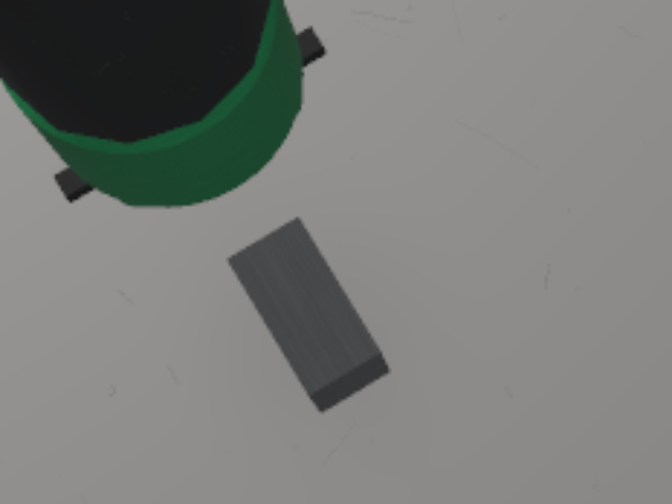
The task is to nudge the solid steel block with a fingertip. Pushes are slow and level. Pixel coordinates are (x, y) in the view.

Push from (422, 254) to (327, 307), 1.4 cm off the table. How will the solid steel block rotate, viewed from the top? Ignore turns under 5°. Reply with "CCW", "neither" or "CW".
neither

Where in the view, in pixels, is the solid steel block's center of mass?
(309, 316)

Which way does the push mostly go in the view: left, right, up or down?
left
